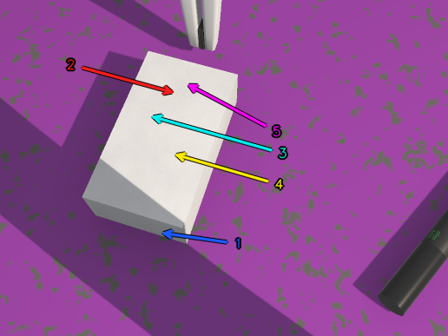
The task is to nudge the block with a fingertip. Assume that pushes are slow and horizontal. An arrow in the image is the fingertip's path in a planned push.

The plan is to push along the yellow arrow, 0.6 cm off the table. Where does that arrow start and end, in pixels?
From [267, 181] to [177, 155]

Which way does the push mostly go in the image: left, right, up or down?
left

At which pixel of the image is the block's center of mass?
[167, 144]

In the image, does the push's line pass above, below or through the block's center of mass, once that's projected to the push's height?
Through it

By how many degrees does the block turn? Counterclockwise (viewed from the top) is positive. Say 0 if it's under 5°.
0
